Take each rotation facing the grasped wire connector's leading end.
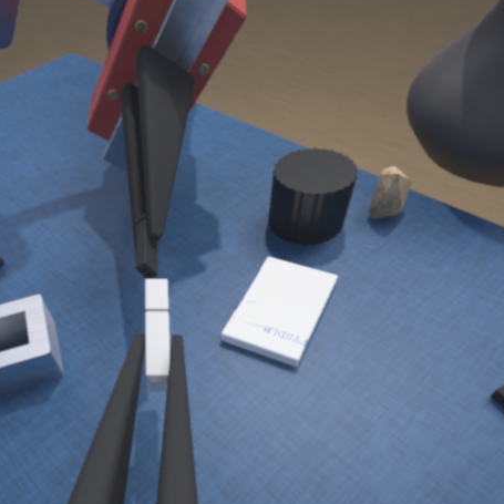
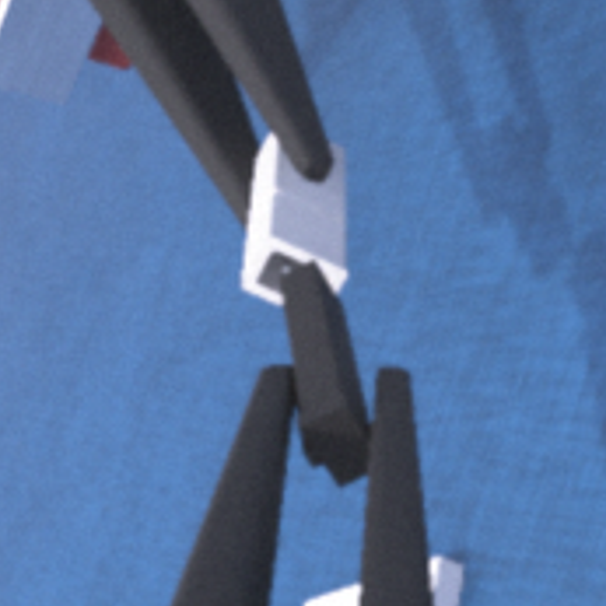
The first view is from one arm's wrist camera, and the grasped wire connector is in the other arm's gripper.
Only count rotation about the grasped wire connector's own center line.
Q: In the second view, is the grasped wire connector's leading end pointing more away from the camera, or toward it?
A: Away
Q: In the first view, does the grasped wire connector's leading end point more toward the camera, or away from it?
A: Toward
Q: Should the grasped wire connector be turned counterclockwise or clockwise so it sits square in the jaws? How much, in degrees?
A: 24.8° counterclockwise
